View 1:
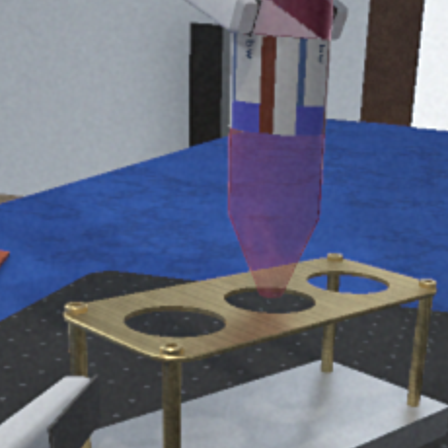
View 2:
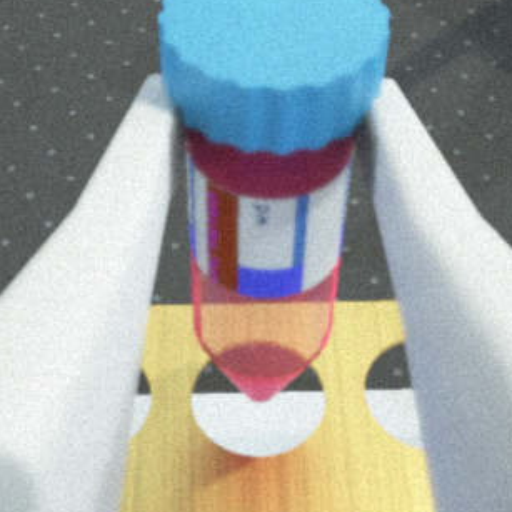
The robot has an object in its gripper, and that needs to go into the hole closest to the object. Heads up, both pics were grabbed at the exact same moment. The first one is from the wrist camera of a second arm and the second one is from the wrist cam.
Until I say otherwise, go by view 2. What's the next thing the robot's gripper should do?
It's lined up and straight, so guide it straight in.
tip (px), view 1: (270, 294)
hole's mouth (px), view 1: (270, 299)
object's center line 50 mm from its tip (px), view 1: (277, 130)
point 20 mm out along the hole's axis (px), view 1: (273, 237)
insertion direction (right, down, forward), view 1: [-0.07, 0.91, 0.41]
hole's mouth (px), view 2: (258, 395)
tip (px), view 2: (259, 389)
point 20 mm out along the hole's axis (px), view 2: (260, 341)
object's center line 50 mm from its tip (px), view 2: (265, 238)
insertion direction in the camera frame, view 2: [-0.01, 0.73, 0.68]
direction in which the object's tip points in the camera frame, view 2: [-0.02, 0.73, 0.68]
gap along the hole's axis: 0.0017 m
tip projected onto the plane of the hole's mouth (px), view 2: (259, 393)
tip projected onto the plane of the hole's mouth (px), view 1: (270, 300)
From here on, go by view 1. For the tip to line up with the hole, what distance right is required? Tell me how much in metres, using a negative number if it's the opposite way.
-0.0001
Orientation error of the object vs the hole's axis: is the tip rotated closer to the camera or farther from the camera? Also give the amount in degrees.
0.0°
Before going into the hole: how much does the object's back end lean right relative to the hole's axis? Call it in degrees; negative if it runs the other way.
-0.3
